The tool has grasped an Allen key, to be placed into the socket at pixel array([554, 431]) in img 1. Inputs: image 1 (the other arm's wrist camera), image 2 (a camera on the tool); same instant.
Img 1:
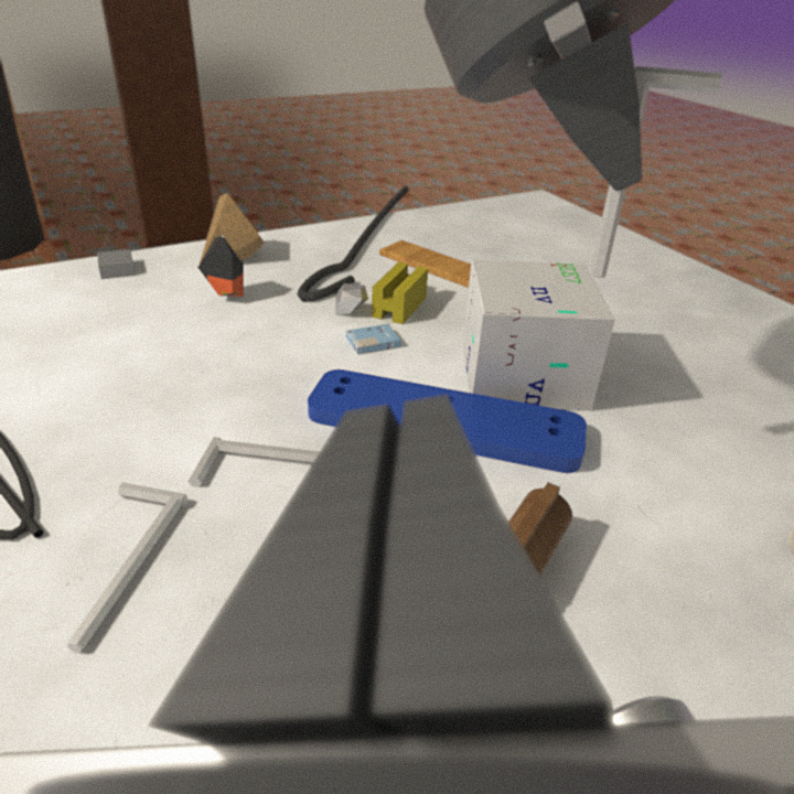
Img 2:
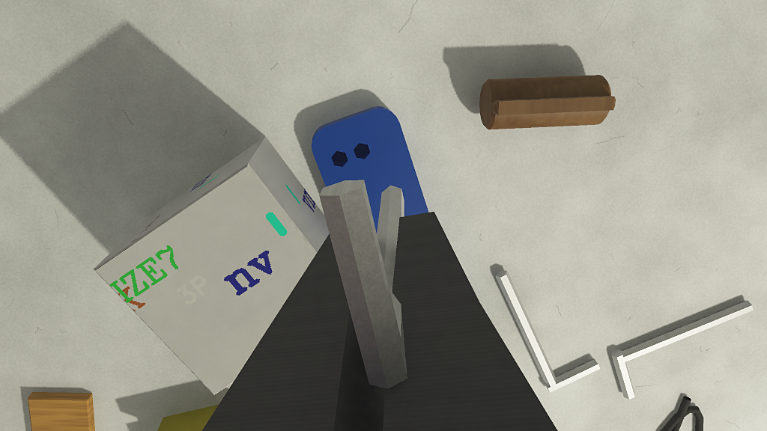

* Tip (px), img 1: [597, 276]
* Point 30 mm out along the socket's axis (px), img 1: [568, 373]
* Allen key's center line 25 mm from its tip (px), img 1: [613, 206]
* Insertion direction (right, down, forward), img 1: [-0.04, 0.82, 0.57]
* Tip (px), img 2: [392, 195]
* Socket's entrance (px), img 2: [361, 151]
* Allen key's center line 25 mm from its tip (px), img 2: [390, 234]
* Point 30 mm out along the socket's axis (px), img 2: [367, 168]
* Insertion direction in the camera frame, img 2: [-0.10, -0.31, 0.95]
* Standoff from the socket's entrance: 75.0 mm
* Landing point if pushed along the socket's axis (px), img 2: [369, 141]
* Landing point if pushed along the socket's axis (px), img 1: [559, 437]
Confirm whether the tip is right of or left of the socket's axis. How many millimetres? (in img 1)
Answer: 2.6 mm right
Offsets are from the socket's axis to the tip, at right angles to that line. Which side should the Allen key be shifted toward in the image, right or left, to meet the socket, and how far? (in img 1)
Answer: Left, 2.6 mm
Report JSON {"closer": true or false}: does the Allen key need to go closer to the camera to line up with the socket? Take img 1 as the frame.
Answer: {"closer": false}
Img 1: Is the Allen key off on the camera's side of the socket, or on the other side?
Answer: the camera's side
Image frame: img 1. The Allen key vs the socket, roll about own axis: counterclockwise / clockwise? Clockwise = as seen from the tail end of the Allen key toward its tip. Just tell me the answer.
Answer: Clockwise
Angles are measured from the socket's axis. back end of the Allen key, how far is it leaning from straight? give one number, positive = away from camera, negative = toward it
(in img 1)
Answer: +8.2°
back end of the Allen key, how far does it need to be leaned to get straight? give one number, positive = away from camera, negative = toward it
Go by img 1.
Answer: -8.2°
